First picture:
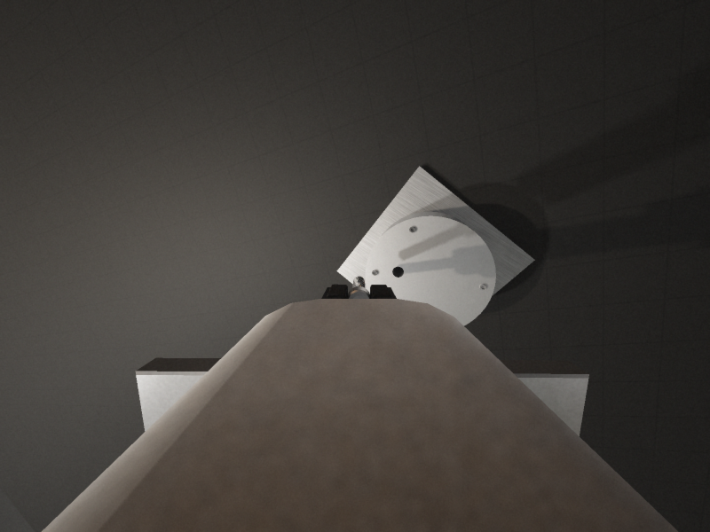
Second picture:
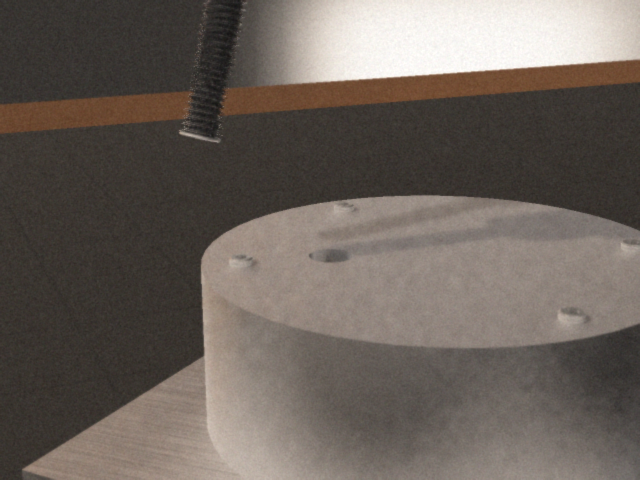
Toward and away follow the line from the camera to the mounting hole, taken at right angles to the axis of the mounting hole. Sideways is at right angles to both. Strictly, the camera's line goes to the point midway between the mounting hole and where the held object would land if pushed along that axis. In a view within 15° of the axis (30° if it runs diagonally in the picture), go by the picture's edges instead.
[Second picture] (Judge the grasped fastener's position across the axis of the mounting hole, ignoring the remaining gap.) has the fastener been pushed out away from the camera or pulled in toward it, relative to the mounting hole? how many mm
pulled in toward the camera, 3 mm
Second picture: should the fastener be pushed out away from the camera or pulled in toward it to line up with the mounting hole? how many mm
pushed out away from the camera, 3 mm
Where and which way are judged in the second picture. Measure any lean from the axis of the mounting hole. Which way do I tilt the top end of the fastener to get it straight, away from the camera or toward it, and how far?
Toward the camera, 10 degrees
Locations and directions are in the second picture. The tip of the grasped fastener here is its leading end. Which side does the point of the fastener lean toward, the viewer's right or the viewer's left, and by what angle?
The viewer's left, 12°
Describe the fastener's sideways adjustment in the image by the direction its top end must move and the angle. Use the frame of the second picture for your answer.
Left, 12°
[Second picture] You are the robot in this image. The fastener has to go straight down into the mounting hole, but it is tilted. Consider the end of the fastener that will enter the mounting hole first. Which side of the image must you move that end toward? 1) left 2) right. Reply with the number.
2
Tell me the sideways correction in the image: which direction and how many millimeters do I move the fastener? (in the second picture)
Right, 24 mm
